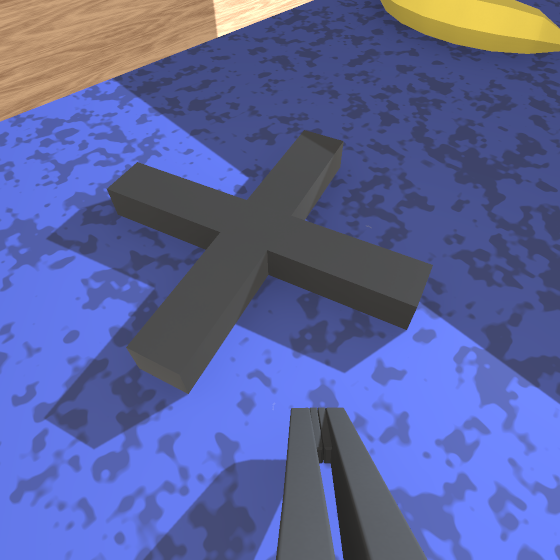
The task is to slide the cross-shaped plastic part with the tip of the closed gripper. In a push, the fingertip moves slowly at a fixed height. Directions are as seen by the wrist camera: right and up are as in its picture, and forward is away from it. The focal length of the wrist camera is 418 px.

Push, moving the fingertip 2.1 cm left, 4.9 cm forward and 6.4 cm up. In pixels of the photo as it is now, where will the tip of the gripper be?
(257, 223)

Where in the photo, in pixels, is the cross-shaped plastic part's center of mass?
(257, 236)

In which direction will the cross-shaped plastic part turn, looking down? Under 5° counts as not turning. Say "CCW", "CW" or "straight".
straight
